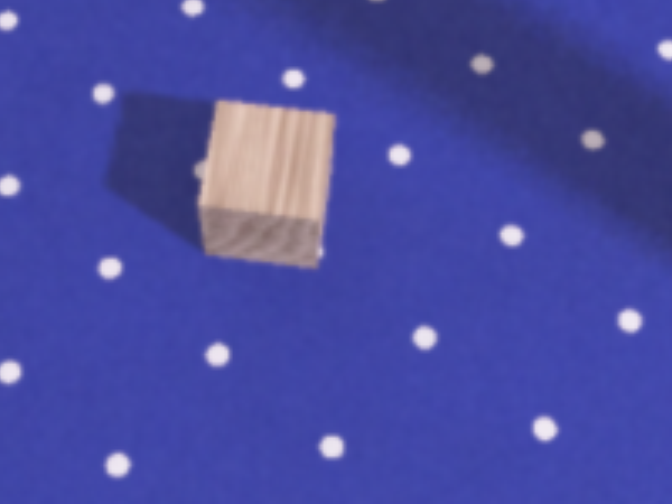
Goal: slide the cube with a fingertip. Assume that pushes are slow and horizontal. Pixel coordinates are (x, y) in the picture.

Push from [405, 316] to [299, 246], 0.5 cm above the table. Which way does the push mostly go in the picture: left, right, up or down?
left

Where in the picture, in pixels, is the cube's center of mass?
[268, 186]

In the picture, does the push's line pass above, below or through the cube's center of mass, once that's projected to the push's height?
Below it

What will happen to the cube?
It slides, and turns clockwise by about 15° (seen from above).
